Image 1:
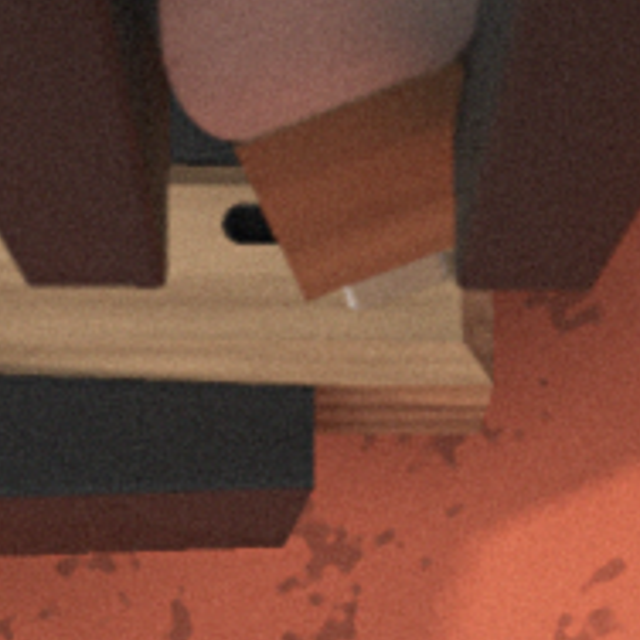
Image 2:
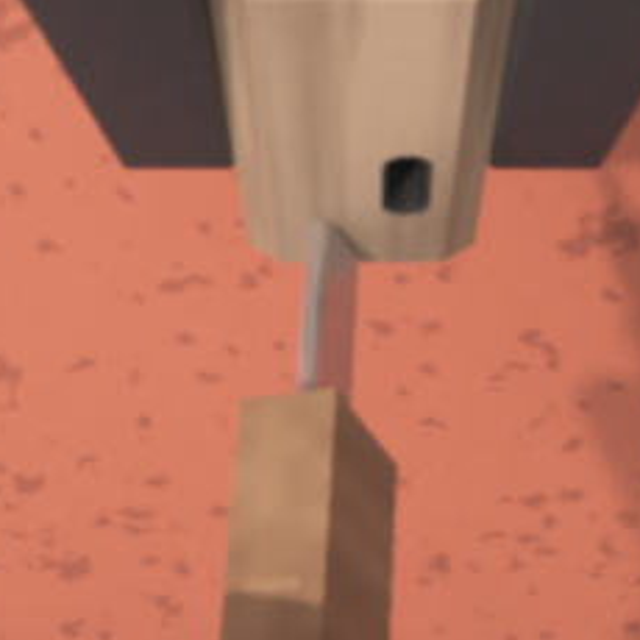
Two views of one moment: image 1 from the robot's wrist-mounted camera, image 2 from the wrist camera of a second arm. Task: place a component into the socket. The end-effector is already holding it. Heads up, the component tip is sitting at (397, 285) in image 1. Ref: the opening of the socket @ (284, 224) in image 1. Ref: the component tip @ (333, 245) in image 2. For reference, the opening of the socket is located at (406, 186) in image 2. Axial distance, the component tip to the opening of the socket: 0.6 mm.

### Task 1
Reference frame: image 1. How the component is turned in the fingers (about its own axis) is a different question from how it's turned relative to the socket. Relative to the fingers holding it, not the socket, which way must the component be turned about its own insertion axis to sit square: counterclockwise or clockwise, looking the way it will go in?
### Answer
Clockwise
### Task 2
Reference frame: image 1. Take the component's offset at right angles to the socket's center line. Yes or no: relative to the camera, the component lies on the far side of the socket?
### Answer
No
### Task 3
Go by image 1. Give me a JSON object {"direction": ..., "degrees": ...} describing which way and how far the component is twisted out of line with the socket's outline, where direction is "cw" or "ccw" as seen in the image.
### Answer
{"direction": "ccw", "degrees": 19}
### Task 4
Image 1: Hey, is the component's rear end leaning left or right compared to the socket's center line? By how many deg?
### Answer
left, 7 deg
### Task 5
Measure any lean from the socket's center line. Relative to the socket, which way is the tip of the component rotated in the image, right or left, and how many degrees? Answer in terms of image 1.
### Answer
Right, 7 degrees
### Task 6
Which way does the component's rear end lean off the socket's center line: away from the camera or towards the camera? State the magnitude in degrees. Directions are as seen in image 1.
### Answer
towards, 3 deg
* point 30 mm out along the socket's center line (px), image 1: (277, 30)
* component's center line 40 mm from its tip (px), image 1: (329, 60)
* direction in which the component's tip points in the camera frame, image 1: [0.11, 0.15, 0.98]
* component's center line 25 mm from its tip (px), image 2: (311, 601)
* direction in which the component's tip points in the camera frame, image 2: [0.05, -0.90, 0.43]
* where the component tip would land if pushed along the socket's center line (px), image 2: (333, 236)
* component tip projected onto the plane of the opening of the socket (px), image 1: (397, 288)
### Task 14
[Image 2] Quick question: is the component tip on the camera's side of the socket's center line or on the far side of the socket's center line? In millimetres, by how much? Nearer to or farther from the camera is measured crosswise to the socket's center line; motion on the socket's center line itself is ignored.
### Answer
far side, 8 mm
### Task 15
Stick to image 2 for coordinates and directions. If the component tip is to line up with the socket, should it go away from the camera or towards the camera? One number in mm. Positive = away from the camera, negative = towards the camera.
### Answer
-8
